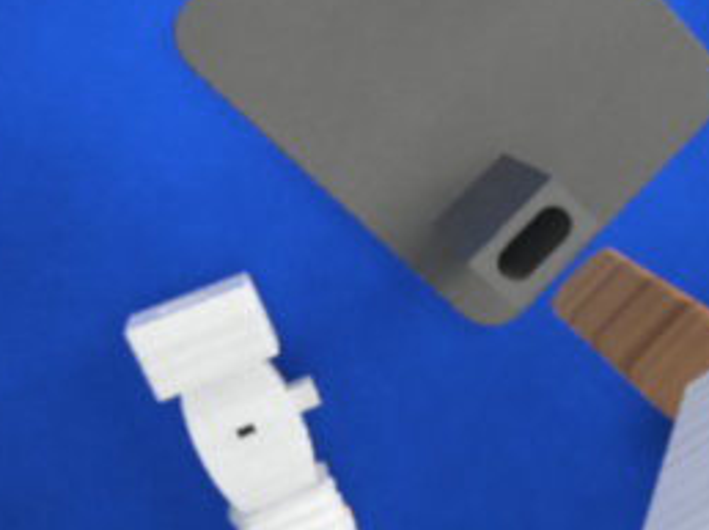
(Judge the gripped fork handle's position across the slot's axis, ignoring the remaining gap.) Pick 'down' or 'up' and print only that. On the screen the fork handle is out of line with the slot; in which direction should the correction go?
up
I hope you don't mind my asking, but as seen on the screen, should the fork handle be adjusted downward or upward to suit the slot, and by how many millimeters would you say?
Upward, 2.2 mm
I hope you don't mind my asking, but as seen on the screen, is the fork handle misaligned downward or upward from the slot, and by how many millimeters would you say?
Downward, 2.2 mm
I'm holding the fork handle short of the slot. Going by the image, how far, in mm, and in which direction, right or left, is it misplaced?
2.3 mm, right
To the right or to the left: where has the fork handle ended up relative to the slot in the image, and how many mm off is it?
To the right, 2.3 mm
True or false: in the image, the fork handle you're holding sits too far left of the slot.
False
